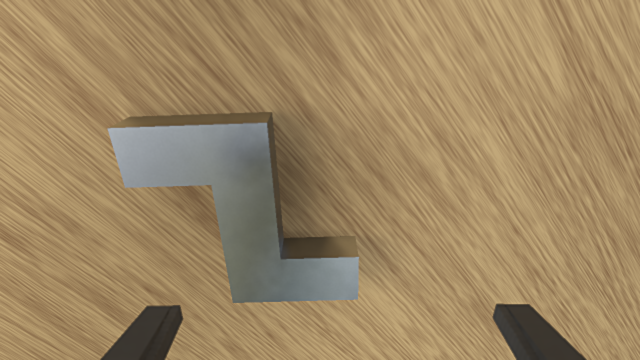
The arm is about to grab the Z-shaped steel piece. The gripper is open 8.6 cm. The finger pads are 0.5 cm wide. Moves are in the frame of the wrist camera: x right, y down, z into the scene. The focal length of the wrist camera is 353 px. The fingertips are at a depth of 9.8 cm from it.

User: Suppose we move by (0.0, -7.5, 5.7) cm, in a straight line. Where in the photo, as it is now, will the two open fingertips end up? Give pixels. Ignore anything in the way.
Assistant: (233, 90) and (429, 89)

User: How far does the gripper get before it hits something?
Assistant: About 5.7 cm

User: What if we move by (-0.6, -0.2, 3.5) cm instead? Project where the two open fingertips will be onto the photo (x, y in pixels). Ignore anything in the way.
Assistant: (201, 272) and (431, 271)

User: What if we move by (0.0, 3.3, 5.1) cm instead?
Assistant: (229, 345) and (433, 344)

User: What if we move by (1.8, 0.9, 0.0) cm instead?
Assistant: (248, 341) and (559, 340)

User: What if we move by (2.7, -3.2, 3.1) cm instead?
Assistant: (288, 193) and (524, 192)

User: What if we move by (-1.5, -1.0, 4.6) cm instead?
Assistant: (188, 244) and (400, 244)

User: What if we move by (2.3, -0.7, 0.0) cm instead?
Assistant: (266, 285) and (577, 284)

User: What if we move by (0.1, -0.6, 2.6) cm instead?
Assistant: (212, 268) and (458, 267)

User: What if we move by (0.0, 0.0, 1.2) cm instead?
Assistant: (197, 296) and (473, 295)
